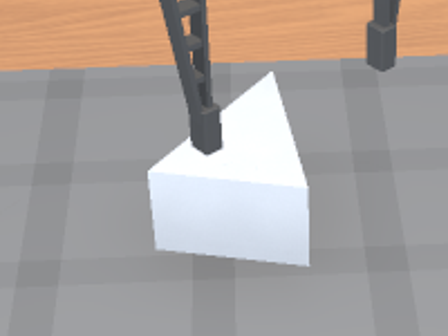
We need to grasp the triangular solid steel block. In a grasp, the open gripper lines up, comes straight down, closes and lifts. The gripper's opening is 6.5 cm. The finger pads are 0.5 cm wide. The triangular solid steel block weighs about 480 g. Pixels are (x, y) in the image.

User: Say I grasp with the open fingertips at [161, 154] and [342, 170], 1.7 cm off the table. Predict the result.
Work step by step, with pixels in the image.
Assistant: Way in: clear.
The fingers overlap it by 1.5 cm from their tips.
Width at the pads: 3.1 cm
Once gripped, the pads press on it about 20° from head-on.
Weight: about 480 g
Center of mass: [245, 180], 0.9 cm horizontally from the middle of where it's gripped
The pads can hold that.
Answer: It's held firmly, and lifts cleanly.
